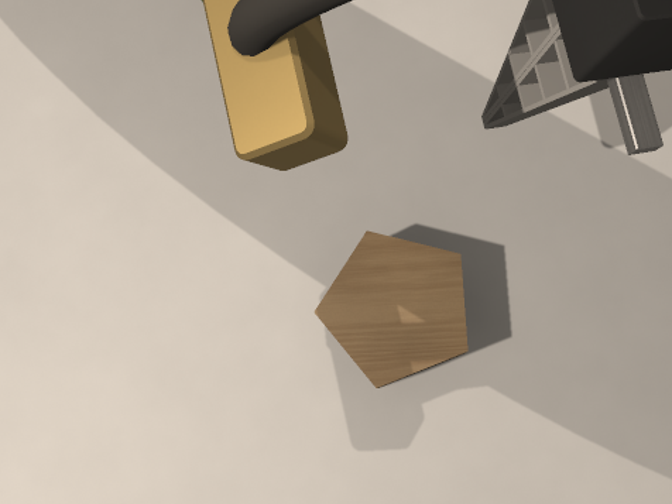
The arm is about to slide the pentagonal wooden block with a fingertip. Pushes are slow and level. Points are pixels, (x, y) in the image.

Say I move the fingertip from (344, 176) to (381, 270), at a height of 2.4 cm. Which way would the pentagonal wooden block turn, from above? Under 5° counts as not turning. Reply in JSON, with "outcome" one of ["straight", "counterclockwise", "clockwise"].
{"outcome": "straight"}
